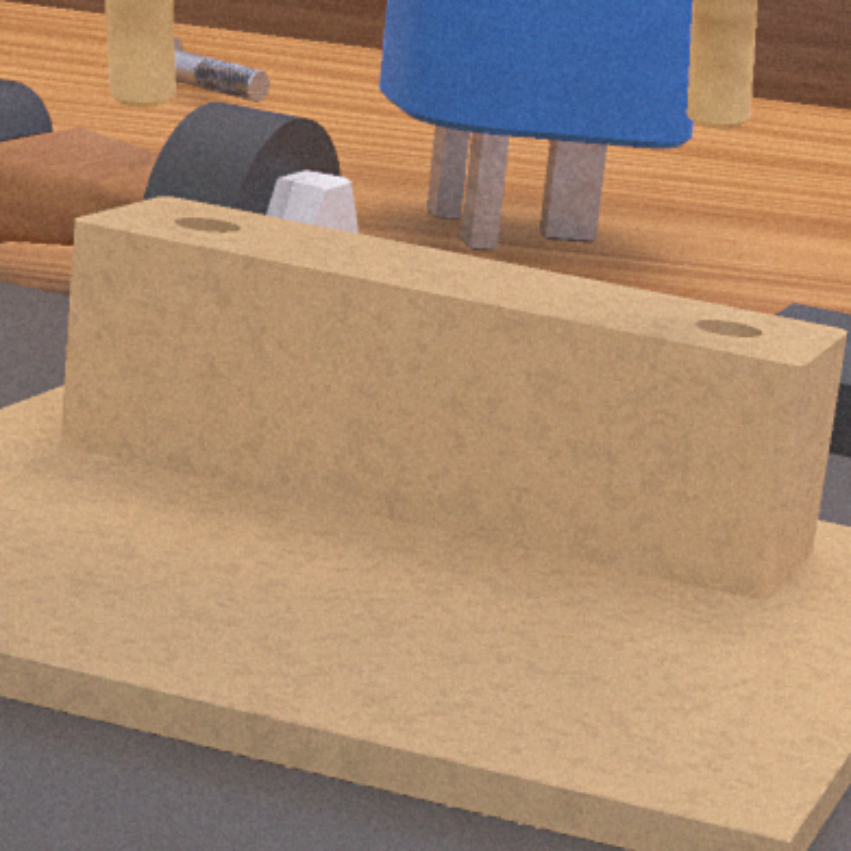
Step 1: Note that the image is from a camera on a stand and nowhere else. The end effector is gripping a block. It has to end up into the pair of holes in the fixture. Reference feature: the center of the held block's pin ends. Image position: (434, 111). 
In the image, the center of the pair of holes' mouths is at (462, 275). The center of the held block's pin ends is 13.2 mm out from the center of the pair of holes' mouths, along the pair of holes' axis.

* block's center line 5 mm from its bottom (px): (434, 50)
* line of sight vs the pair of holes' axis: 78°

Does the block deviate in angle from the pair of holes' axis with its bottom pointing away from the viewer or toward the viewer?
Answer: away

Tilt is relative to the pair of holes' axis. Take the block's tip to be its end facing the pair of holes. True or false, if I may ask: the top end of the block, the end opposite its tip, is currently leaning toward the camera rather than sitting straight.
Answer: True

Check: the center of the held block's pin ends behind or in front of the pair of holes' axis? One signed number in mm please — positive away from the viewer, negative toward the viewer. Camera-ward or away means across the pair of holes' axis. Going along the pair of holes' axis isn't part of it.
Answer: -0.5

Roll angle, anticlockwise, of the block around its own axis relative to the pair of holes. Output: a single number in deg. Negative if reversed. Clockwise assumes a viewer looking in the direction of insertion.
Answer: 20

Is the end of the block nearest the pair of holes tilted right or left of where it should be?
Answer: right

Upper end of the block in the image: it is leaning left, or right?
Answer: left

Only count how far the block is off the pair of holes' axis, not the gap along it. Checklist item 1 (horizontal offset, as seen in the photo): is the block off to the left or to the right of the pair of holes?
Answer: Left

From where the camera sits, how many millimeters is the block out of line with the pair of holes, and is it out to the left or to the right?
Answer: 3.7 mm, to the left
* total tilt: 9°
